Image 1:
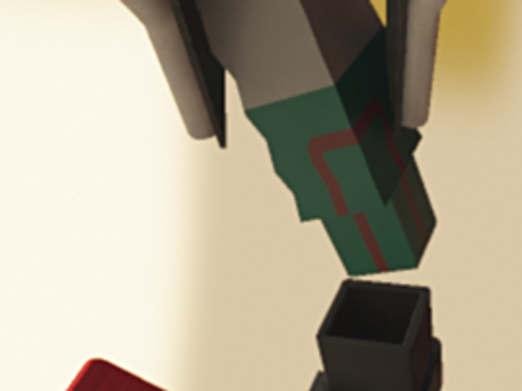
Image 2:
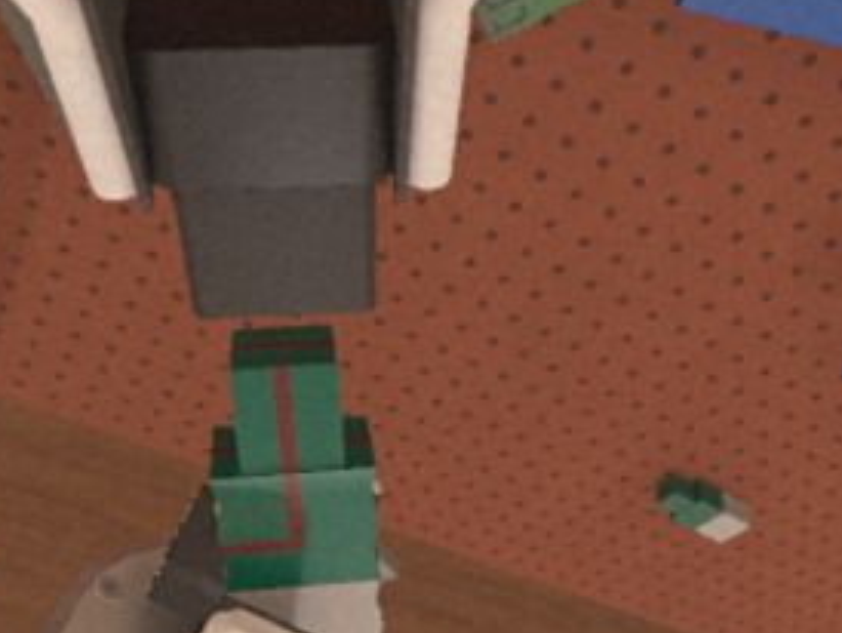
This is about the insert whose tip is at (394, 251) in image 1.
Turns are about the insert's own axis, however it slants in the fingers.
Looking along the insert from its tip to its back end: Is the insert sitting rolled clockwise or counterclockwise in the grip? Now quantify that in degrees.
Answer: 24° counterclockwise
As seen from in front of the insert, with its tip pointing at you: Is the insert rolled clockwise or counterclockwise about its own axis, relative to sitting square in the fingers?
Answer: Counterclockwise
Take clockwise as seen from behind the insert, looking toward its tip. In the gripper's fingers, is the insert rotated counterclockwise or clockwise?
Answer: Clockwise
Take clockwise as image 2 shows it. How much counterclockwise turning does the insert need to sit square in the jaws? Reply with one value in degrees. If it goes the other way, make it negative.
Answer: -24
